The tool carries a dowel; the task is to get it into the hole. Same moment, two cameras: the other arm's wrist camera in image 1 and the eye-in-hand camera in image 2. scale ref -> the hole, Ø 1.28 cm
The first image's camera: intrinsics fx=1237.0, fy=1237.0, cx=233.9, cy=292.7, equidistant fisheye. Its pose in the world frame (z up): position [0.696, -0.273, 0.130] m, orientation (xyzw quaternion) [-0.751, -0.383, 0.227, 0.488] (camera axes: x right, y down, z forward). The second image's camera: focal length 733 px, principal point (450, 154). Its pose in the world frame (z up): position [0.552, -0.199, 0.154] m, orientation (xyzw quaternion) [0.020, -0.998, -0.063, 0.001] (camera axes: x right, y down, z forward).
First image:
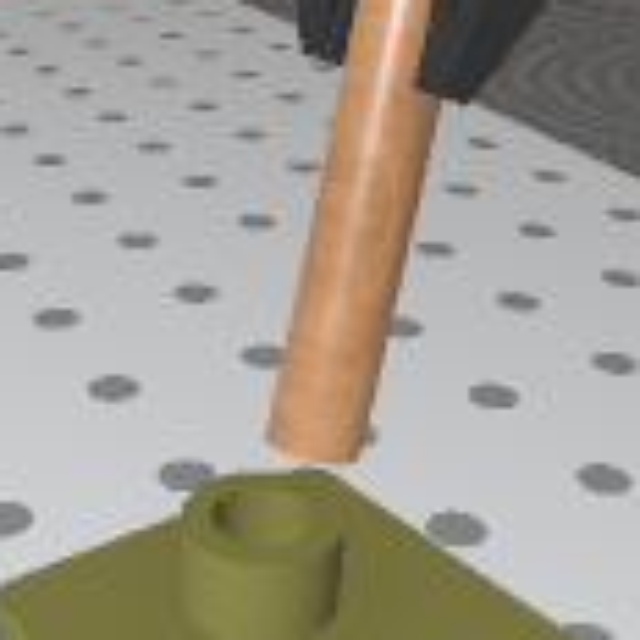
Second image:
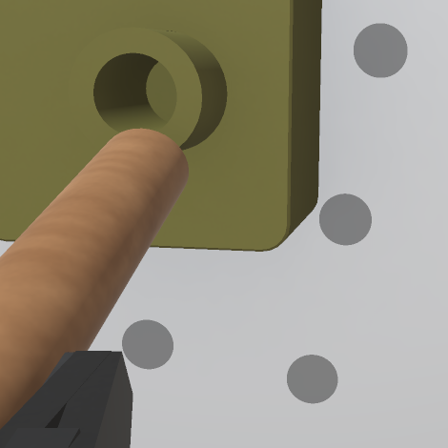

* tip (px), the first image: (312, 446)
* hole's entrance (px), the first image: (263, 516)
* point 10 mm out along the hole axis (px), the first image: (267, 448)
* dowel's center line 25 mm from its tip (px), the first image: (355, 258)
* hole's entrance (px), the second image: (135, 95)
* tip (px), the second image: (145, 167)
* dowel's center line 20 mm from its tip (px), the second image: (95, 233)
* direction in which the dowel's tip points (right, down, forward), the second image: [-0.07, -0.39, 0.92]
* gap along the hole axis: 4.7 mm
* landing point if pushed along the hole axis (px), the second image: (157, 163)
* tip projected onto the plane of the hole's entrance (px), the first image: (310, 477)

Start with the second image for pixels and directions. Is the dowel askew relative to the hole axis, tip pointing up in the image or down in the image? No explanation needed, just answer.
up

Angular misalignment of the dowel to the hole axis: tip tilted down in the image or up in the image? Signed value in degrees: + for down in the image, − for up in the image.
-17

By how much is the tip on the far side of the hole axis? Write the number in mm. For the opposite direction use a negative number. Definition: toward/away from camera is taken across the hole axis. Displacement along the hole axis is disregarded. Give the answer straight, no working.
-0.6

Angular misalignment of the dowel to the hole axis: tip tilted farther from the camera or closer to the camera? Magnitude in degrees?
1° farther

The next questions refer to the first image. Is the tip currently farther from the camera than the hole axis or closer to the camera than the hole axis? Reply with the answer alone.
farther

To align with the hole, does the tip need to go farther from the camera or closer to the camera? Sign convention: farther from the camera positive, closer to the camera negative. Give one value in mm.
-9.5

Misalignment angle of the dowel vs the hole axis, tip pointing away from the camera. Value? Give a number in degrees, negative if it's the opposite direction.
-14
